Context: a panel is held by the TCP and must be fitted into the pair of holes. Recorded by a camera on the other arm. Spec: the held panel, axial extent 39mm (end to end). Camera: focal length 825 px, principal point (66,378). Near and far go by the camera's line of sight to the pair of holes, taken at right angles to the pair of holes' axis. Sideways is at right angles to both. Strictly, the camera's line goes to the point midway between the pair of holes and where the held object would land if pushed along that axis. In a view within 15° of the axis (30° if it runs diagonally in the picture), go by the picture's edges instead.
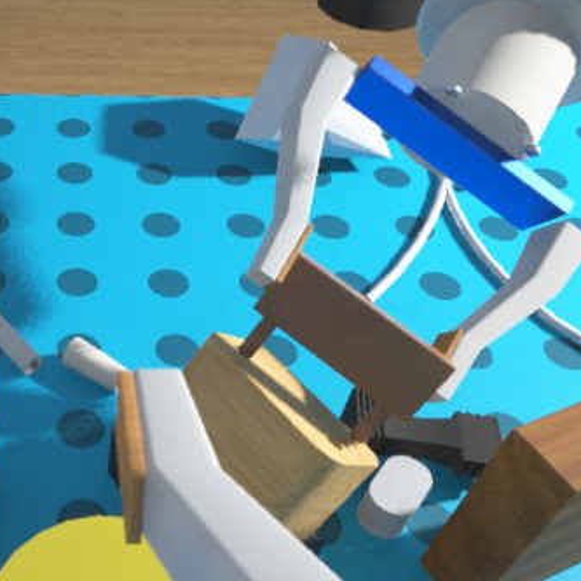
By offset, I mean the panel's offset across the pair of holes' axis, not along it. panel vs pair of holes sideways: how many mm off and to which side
3.5 mm, right
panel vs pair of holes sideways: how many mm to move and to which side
3.5 mm, left
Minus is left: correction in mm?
-3.5 mm
